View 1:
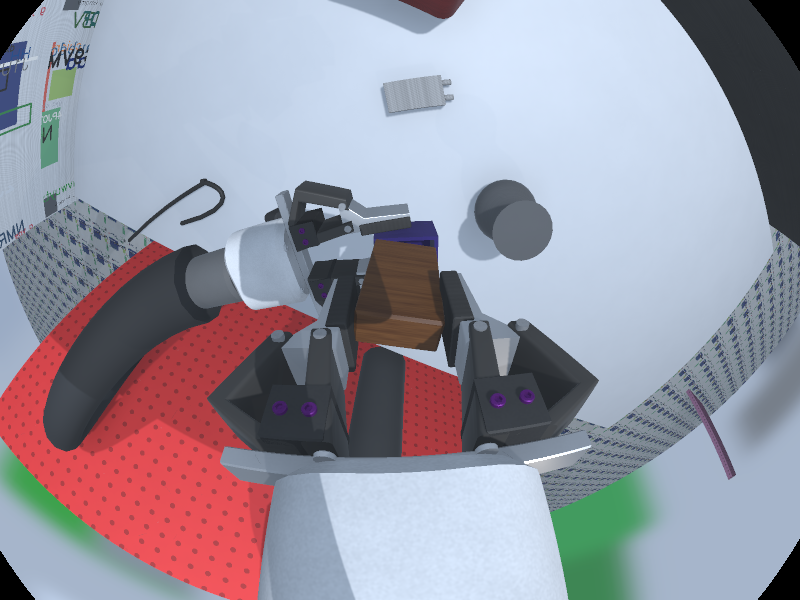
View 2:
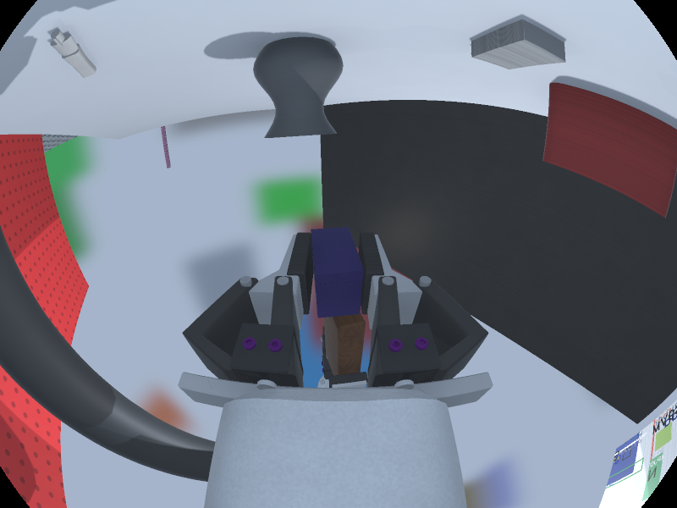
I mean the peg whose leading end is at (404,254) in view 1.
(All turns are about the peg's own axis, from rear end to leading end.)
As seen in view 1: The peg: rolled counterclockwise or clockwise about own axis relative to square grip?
clockwise

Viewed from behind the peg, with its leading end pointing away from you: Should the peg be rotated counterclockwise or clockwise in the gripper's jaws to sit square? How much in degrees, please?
10° counterclockwise
